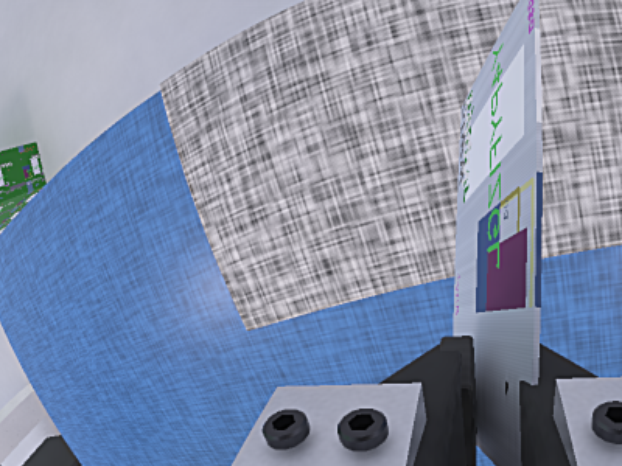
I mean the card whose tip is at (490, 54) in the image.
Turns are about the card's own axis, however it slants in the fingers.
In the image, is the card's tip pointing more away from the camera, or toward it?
away
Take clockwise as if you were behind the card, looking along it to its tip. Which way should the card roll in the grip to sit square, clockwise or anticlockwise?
anticlockwise
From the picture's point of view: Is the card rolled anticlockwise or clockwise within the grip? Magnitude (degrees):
16° clockwise
